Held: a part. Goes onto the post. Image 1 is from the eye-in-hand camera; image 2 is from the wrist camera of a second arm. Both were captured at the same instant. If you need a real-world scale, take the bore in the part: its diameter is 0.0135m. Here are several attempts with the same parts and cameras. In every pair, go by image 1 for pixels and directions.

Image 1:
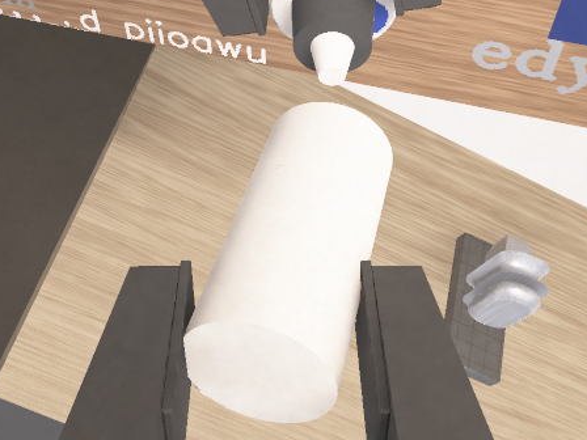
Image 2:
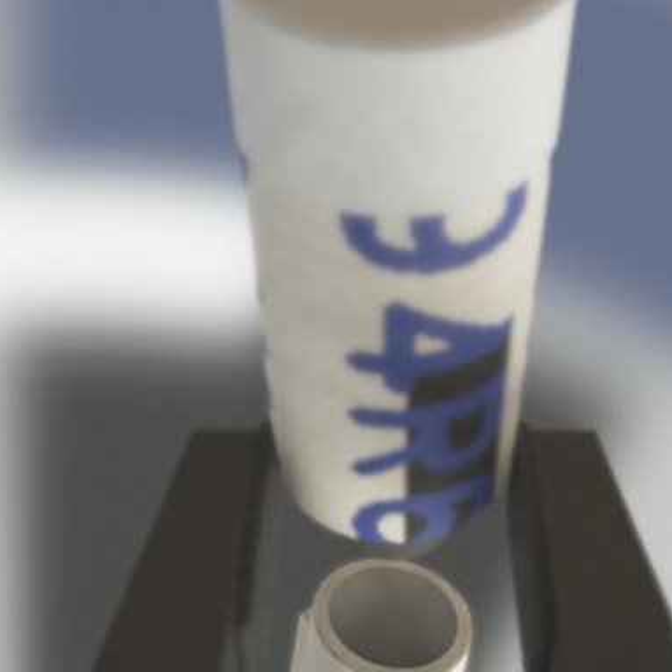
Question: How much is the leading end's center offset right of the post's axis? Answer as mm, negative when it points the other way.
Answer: 0.1
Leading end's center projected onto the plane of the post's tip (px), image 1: (332, 76)
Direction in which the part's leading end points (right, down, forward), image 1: [0.27, -0.62, 0.74]
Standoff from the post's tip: 13.3 mm

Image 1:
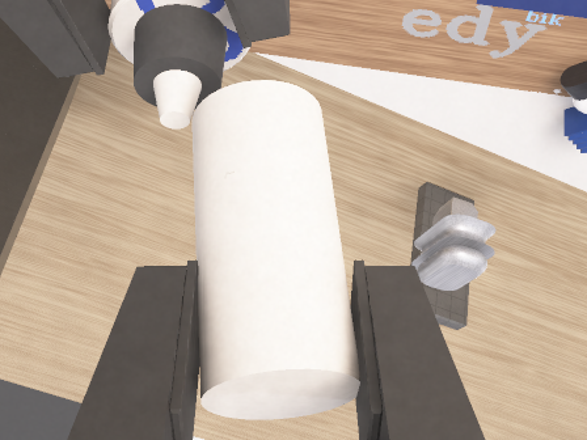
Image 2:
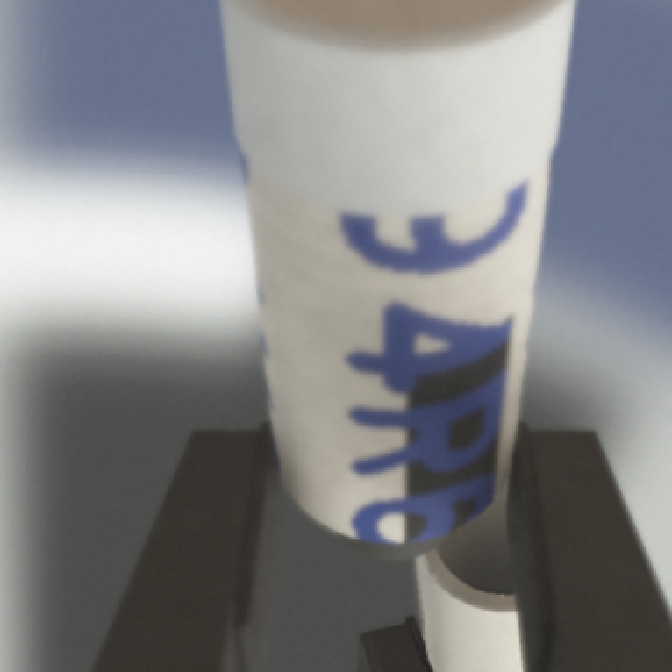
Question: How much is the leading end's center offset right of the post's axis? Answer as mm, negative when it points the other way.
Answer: 10.5
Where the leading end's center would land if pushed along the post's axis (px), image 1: (257, 114)
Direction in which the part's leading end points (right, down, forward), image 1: [-0.08, -0.81, 0.57]
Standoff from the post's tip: 0.7 mm

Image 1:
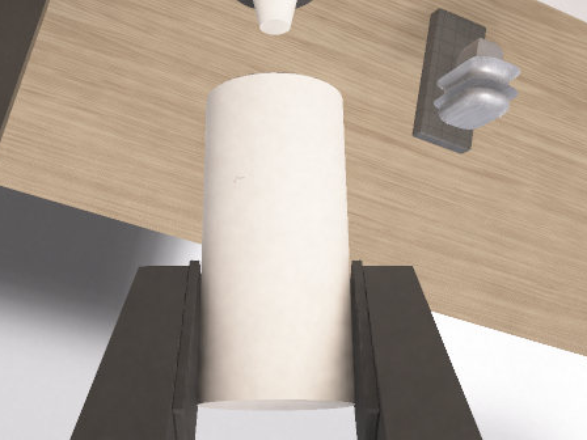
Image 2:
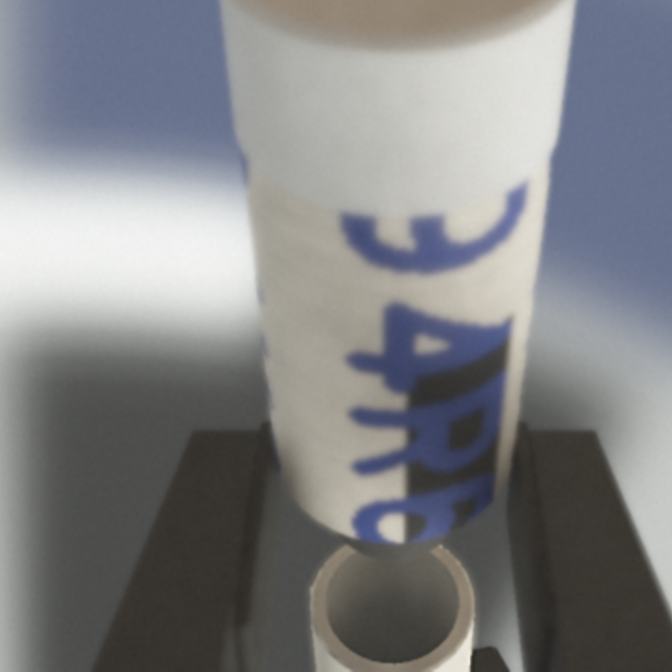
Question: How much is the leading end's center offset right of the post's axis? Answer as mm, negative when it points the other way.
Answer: -0.1
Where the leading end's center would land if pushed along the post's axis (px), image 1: (274, 26)
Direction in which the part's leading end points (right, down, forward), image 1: [0.00, -0.92, 0.39]
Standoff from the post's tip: 10.4 mm

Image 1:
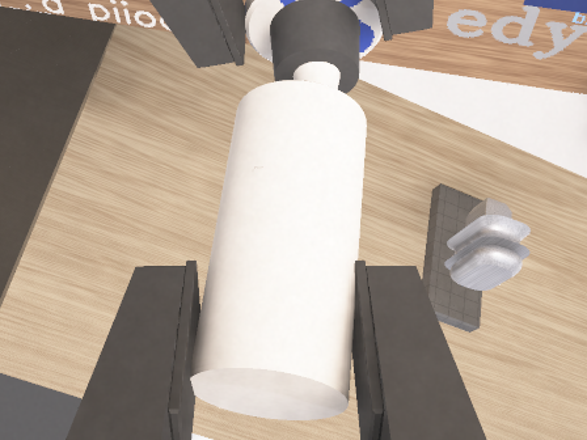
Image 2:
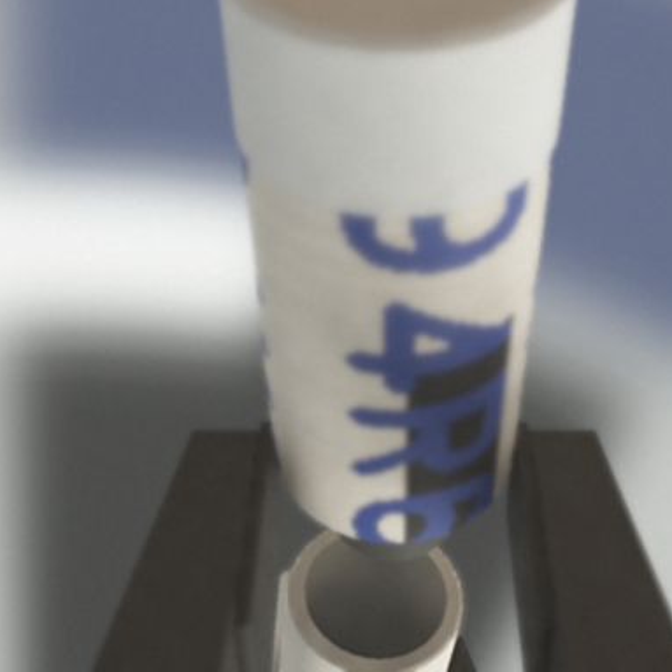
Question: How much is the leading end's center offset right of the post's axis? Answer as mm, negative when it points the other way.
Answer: -2.2
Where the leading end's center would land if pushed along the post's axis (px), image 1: (300, 97)
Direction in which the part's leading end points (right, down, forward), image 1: [0.12, -0.81, 0.57]
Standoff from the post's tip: 3.5 mm

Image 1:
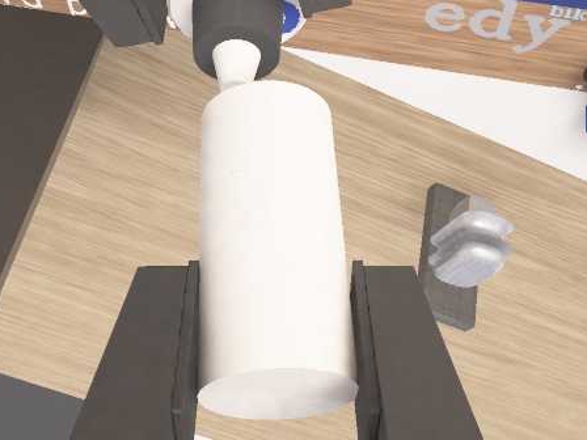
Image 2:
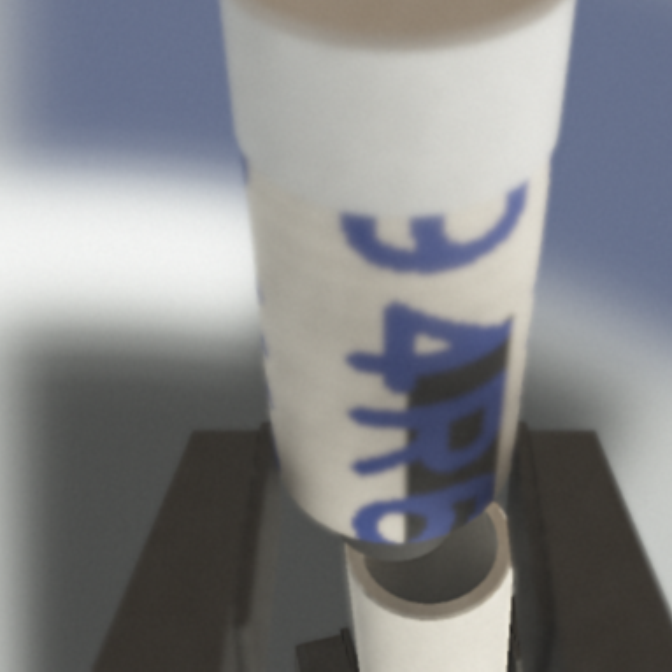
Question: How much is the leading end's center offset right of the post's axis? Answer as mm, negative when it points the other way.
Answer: 4.0
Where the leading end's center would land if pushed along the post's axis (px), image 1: (266, 96)
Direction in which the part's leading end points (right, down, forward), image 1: [-0.04, -0.81, 0.59]
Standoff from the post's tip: 3.8 mm
